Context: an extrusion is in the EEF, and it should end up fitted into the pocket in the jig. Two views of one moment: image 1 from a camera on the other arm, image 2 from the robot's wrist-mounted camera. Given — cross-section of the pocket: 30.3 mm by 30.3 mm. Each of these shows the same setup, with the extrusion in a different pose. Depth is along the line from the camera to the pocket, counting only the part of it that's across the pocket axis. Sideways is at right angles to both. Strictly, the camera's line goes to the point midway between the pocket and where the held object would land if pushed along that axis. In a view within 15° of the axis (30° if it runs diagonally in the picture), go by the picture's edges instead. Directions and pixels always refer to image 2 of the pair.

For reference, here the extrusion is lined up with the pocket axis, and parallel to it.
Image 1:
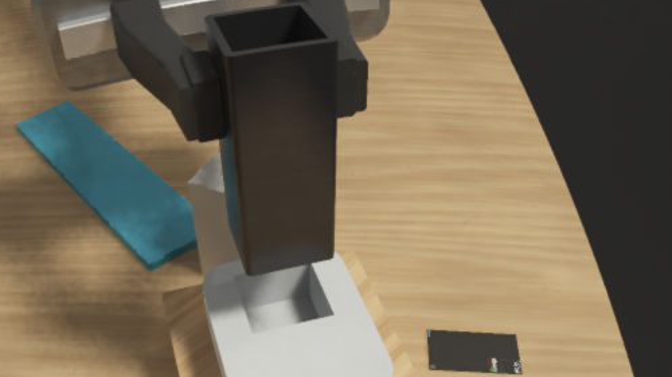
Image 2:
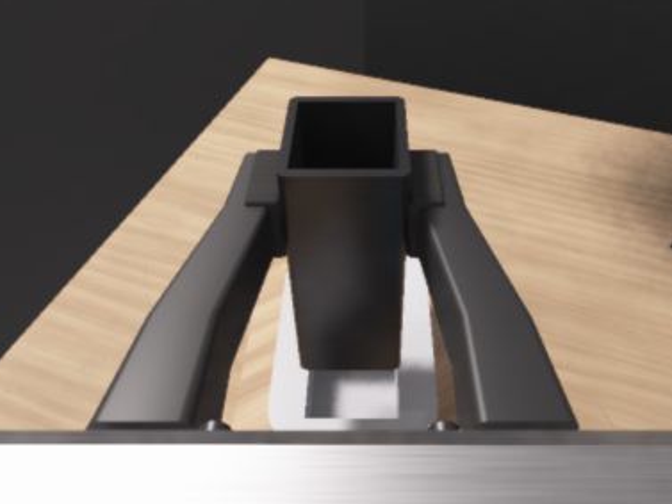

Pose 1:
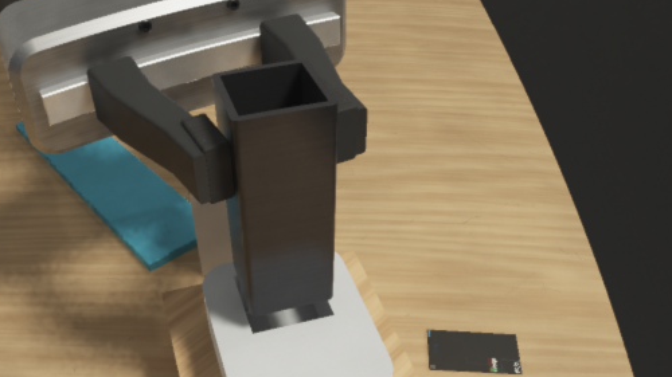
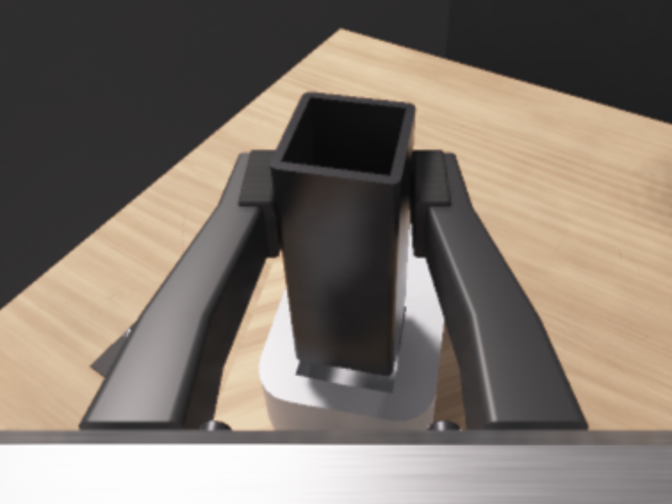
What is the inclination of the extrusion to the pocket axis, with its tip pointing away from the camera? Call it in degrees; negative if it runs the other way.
0
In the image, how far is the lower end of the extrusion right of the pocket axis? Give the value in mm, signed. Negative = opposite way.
0.0

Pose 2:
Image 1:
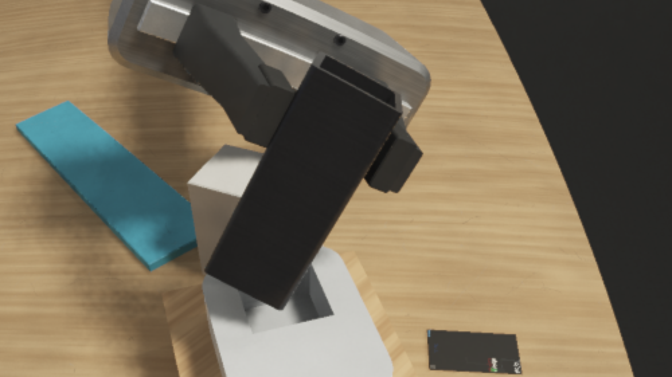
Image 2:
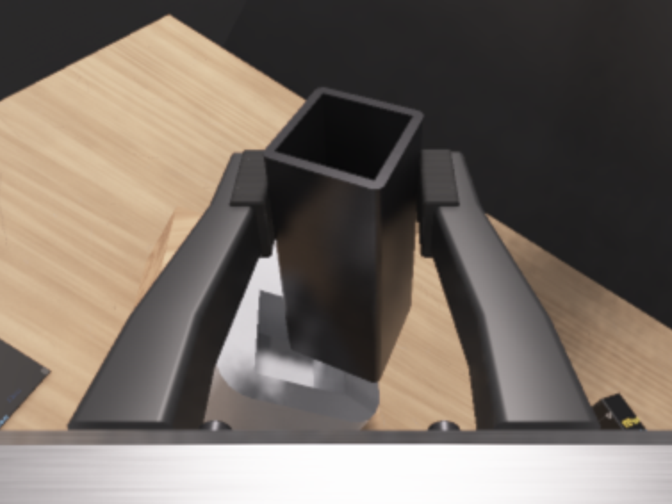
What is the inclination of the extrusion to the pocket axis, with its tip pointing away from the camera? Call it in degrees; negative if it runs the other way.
22
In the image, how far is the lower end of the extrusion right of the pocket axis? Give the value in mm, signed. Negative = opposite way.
9.5

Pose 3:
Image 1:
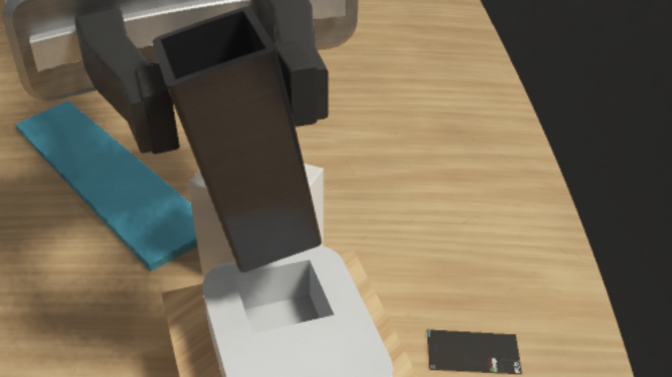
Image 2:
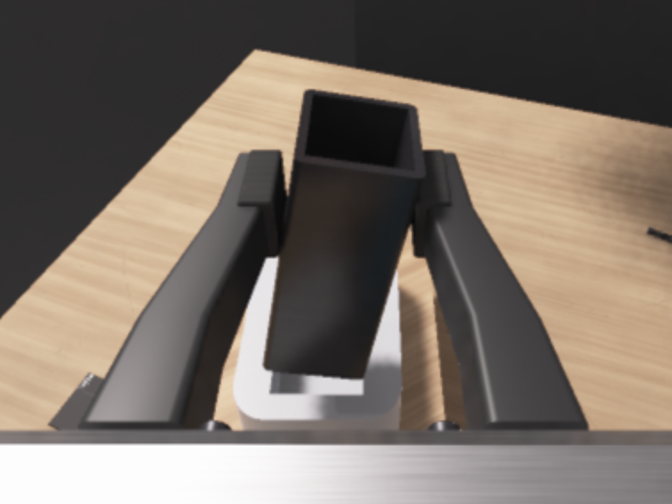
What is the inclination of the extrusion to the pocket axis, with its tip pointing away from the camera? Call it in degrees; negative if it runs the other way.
-2

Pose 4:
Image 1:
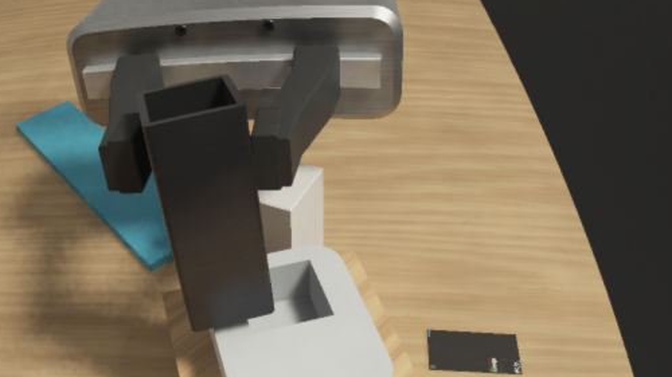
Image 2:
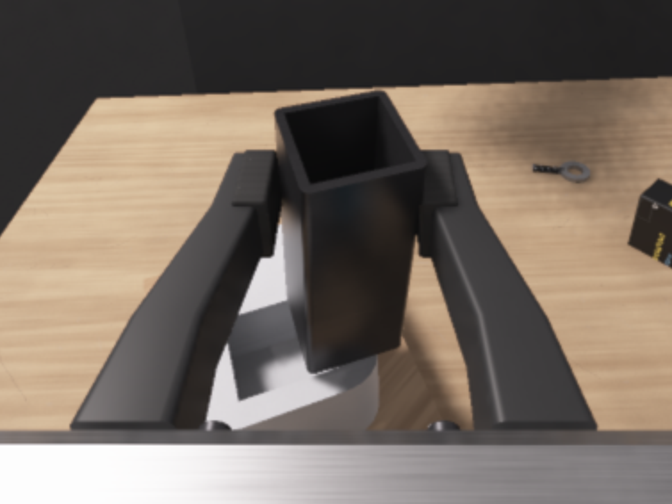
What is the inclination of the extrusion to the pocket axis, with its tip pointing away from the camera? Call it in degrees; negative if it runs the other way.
8
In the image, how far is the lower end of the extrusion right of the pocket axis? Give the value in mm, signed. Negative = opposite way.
20.6

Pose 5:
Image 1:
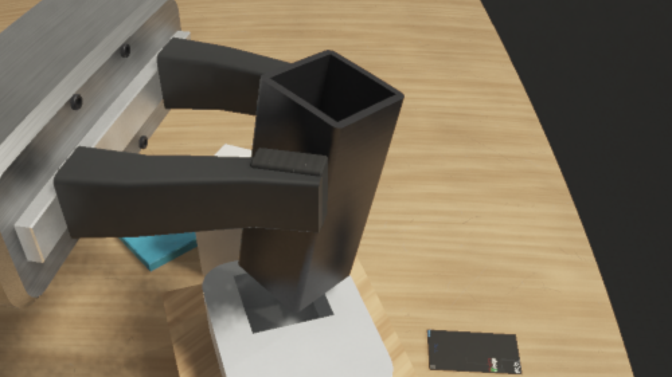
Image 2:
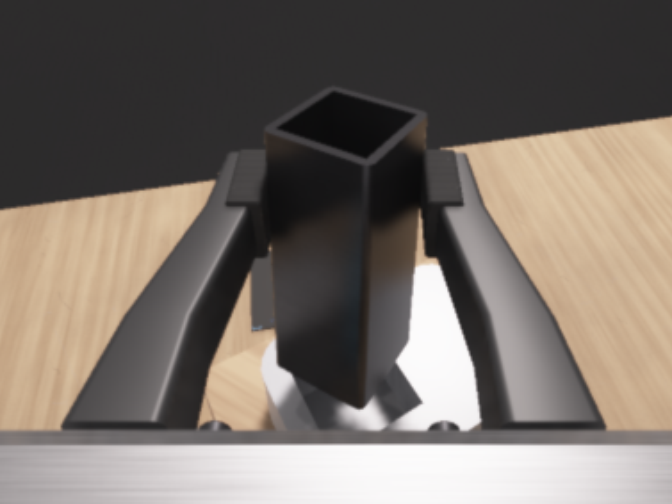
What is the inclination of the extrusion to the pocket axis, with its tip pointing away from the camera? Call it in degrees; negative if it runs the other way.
-10
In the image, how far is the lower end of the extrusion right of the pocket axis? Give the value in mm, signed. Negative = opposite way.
-2.6
